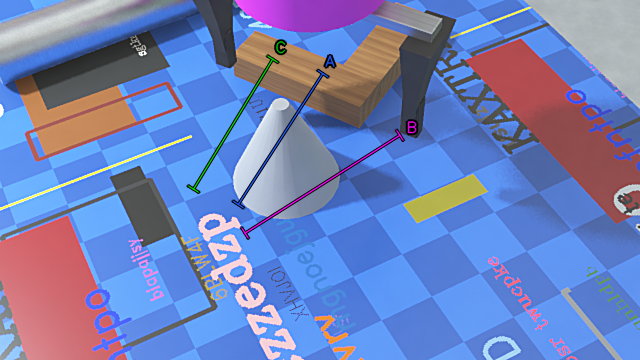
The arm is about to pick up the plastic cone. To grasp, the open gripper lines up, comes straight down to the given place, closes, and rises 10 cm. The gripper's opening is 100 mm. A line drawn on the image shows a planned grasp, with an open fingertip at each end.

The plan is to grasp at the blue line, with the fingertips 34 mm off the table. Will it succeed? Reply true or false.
true
